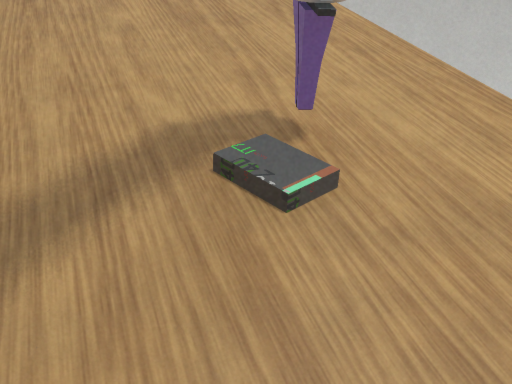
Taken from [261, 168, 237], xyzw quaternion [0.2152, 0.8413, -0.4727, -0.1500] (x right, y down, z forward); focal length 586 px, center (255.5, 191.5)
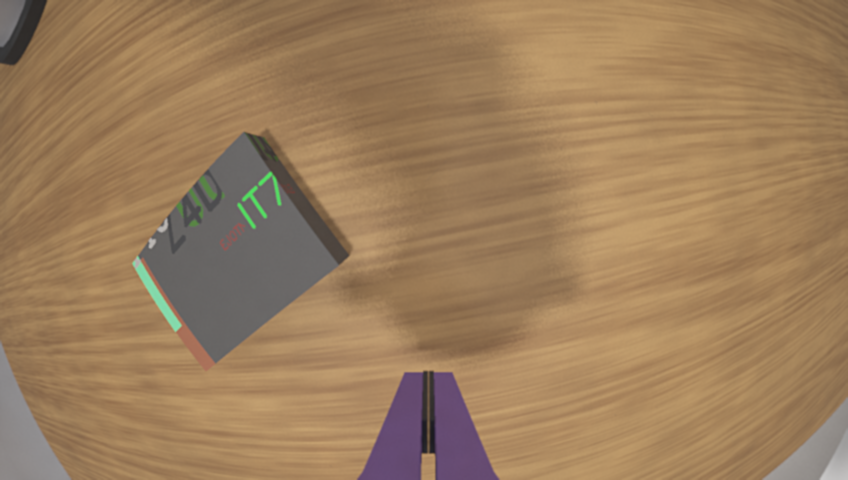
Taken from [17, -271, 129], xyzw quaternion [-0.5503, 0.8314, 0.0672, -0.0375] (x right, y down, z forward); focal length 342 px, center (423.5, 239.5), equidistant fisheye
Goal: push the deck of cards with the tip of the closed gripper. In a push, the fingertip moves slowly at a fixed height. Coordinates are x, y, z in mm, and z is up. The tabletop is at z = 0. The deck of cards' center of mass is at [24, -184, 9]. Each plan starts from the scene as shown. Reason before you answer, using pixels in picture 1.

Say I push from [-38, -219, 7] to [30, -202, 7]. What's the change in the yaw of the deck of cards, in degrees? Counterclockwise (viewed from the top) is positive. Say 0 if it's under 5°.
Center of mass: [275, 170]
Path: [312, 140] to [257, 163]
Looking along the push, its line passes 19 mm right of the center of mass.
Pushing on the right turns it counterclockwise.
Answer: 35

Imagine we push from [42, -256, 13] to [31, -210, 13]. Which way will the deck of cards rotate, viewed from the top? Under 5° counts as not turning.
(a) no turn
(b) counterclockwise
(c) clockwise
Center of mass: [275, 170]
Path: [215, 135] to [252, 154]
Looking along the push, its line passes 1 mm right of the center of mass.
That leaves almost no lever to turn it.
Answer: a
